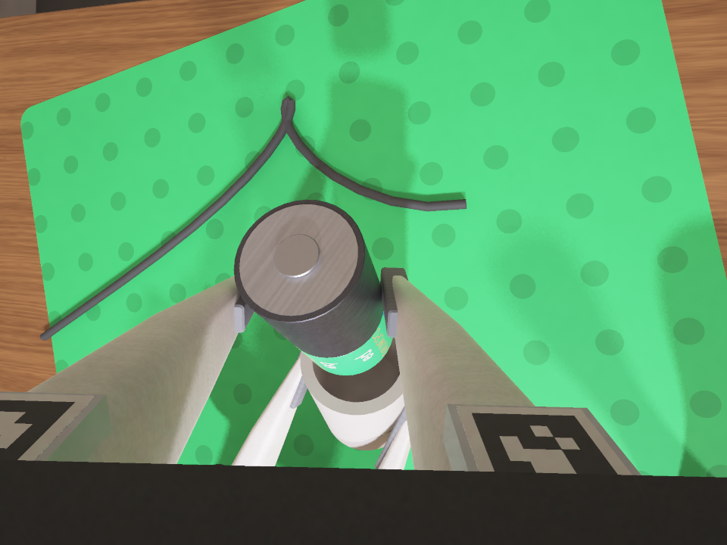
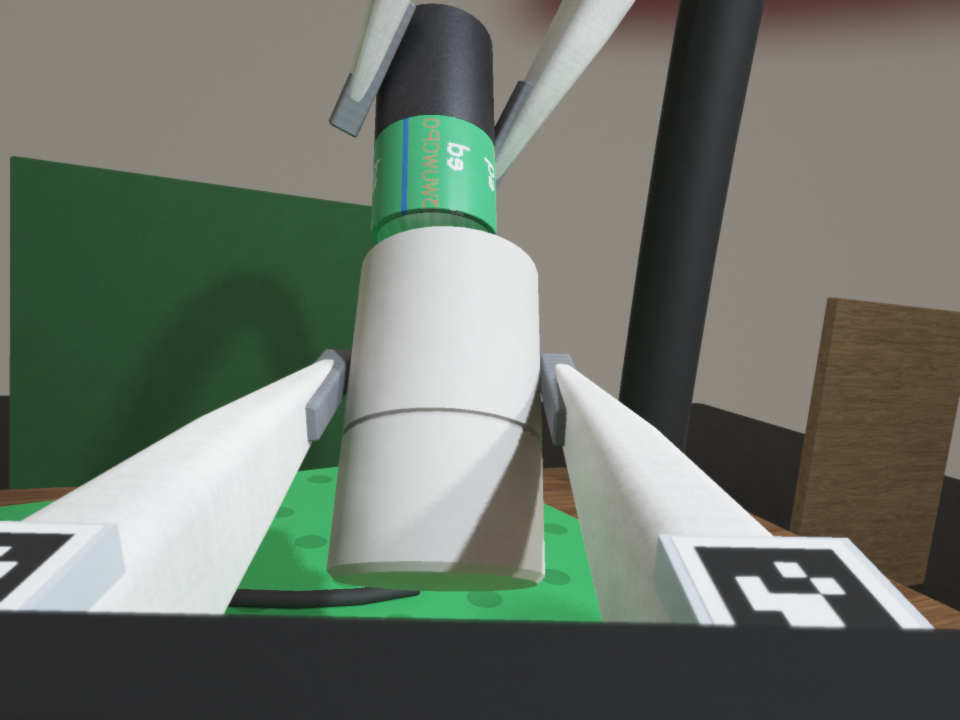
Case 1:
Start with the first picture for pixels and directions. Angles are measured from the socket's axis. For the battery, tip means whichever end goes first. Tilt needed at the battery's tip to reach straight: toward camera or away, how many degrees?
Toward, 5°
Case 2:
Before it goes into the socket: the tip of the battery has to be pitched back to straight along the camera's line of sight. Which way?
Toward the lens
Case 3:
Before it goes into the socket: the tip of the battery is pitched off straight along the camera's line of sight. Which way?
Away from the lens
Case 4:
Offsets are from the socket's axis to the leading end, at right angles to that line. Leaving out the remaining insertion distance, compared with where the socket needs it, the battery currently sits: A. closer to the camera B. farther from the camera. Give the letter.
B
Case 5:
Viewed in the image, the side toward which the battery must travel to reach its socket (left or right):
Right
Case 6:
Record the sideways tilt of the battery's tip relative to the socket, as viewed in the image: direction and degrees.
Right, 8°
